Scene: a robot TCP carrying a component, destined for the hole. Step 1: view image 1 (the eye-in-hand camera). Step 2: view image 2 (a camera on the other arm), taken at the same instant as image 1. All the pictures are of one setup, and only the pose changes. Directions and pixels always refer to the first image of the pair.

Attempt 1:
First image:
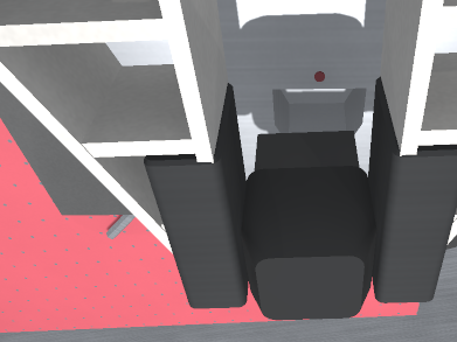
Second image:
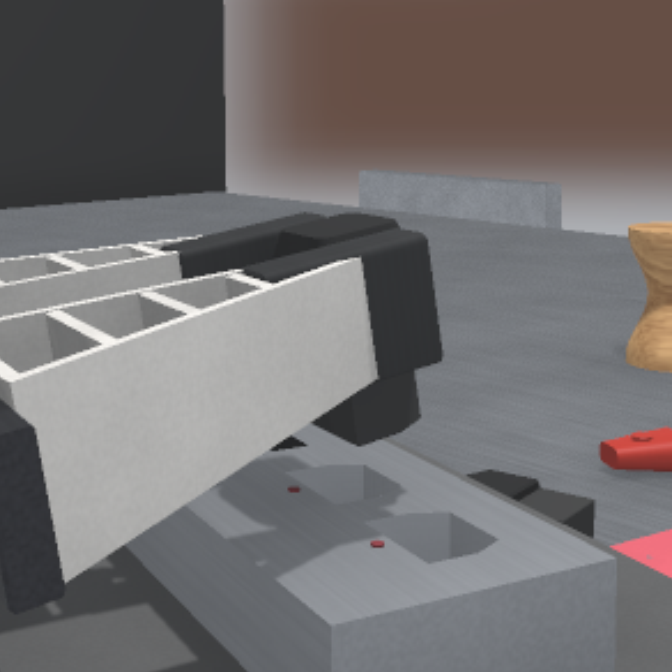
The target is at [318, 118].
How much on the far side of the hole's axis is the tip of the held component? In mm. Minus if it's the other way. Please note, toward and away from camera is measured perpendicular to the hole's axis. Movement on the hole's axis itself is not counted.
2

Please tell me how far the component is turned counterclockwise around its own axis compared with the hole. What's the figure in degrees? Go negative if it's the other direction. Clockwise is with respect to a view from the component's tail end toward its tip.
1

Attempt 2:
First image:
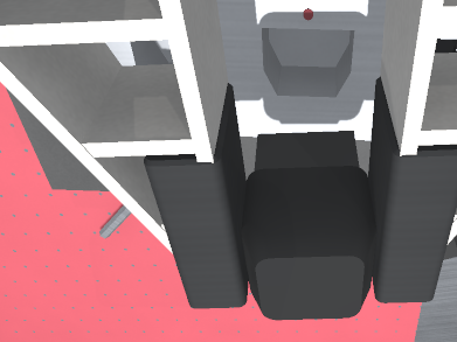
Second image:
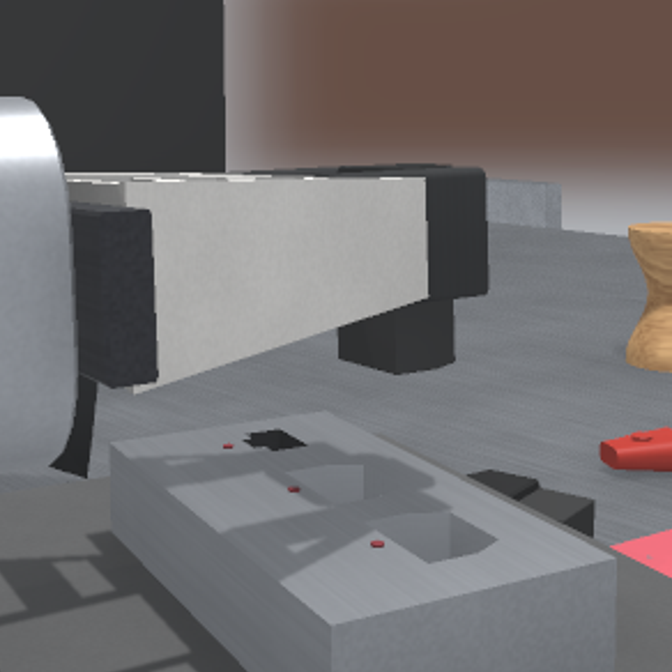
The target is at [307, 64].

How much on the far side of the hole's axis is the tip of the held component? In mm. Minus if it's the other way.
11

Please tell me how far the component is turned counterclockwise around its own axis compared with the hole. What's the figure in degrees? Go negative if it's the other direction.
3
